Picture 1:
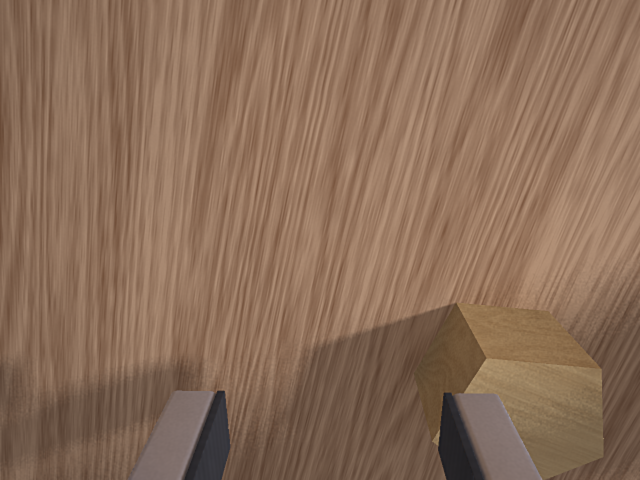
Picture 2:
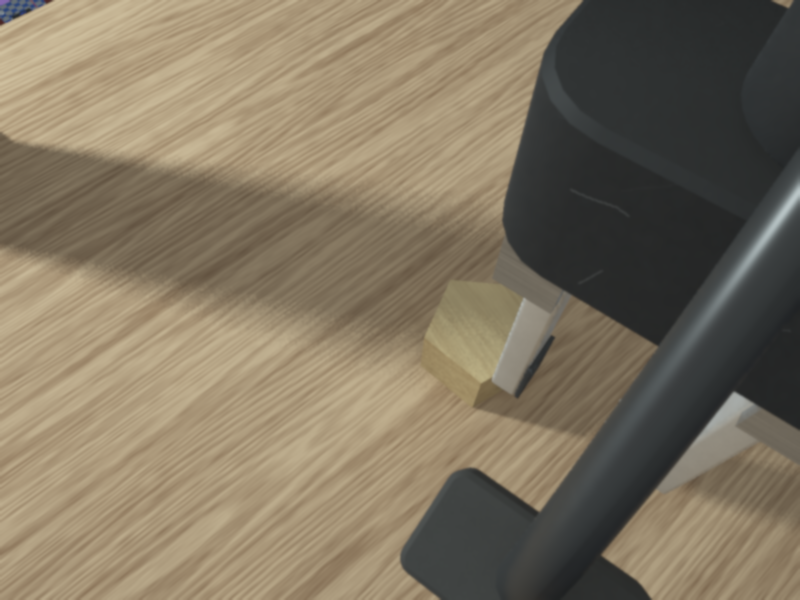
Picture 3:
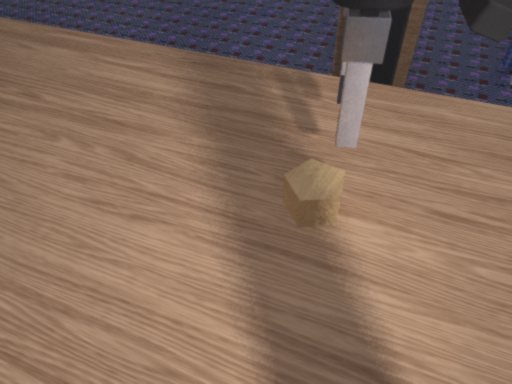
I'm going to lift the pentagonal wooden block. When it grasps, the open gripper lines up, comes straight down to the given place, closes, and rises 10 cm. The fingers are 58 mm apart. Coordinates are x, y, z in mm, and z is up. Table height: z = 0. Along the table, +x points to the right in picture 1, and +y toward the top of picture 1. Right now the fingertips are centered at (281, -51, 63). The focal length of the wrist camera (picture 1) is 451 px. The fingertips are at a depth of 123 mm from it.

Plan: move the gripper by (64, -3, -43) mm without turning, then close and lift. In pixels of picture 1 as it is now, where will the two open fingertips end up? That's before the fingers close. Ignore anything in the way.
(428, 343) and (590, 344)

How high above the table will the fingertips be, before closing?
19 mm

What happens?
It's held firmly, and lifts cleanly.

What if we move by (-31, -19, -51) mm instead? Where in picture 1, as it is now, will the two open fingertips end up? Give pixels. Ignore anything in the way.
(183, 365) and (328, 366)
